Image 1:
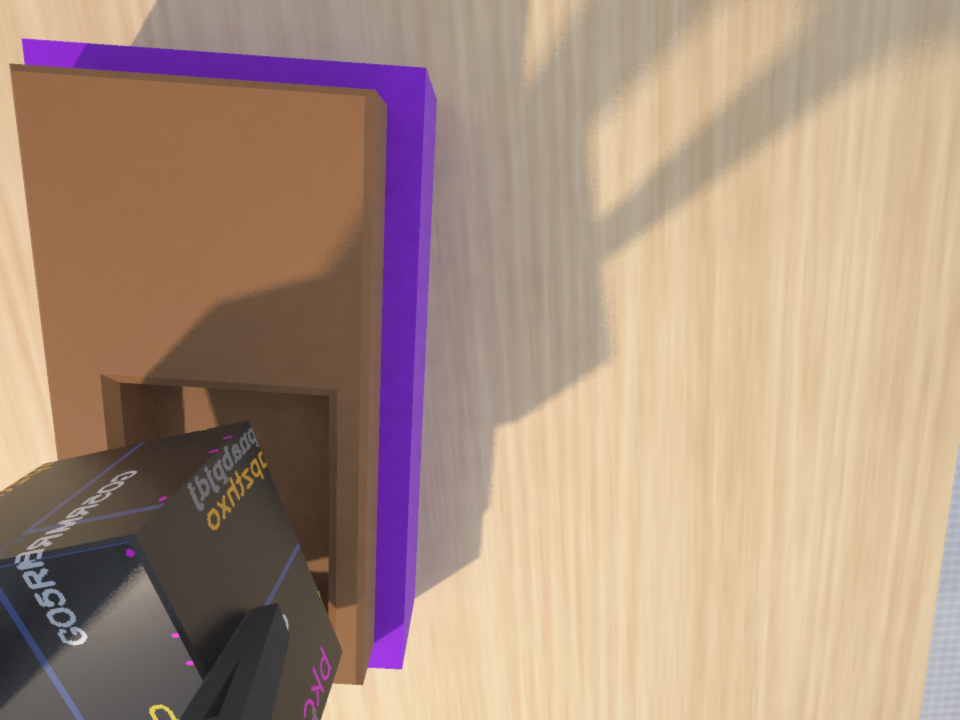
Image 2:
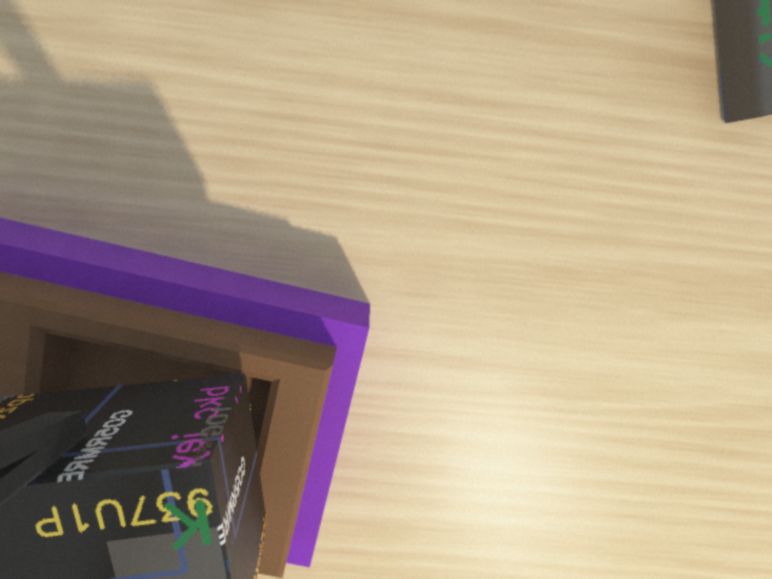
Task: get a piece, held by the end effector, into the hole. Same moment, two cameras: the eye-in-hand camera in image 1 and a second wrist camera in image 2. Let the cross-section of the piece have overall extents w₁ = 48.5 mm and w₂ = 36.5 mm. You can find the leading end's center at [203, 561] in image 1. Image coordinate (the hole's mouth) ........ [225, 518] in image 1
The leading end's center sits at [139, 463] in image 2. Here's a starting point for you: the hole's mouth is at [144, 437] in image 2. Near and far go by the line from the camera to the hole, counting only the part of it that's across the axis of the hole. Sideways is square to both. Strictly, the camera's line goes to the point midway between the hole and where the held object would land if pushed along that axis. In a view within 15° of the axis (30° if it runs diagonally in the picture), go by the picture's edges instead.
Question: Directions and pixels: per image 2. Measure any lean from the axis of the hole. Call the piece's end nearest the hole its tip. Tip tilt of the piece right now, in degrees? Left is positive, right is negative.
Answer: +6°
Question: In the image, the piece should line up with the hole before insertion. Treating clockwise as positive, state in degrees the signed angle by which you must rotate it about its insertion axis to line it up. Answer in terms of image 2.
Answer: +17°
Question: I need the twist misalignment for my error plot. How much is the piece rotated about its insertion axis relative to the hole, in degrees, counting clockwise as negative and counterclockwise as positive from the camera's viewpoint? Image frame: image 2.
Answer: 17°
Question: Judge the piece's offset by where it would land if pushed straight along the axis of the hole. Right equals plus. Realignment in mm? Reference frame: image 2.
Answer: -2.8 mm
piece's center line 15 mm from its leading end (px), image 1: [153, 627]
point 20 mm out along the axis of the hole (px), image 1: [167, 584]
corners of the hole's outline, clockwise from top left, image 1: [112, 385], [326, 399], [325, 636], [134, 625]
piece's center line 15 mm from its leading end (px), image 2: [106, 514]
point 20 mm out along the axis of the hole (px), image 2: [92, 494]
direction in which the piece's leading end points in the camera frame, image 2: [-0.12, -0.25, 0.96]
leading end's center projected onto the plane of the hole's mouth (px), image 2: [158, 440]
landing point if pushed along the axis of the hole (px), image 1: [226, 533]
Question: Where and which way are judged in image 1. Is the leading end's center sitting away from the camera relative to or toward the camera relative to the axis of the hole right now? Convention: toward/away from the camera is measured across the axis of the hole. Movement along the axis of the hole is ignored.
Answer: away
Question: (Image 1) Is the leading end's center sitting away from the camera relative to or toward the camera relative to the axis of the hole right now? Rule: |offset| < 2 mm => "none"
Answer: away
